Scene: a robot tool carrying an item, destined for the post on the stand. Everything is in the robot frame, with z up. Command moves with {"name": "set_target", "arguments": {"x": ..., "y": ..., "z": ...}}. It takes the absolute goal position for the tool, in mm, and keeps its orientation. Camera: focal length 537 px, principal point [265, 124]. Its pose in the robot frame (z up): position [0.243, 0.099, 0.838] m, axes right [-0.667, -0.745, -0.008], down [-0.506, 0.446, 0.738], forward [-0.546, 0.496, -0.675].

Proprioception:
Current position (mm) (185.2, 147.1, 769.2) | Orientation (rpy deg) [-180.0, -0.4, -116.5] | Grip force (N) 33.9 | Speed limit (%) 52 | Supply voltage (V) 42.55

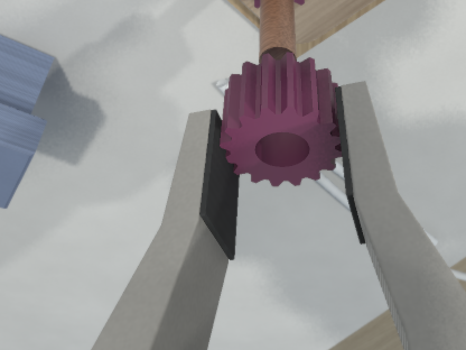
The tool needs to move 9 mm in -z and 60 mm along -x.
{"name": "set_target", "arguments": {"x": 125.2, "y": 147.1, "z": 760.2}}

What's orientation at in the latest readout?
[-180.0, -0.4, -116.5]

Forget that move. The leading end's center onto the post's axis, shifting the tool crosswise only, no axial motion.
{"name": "set_target", "arguments": {"x": 185.7, "y": 147.6, "z": 769.2}}
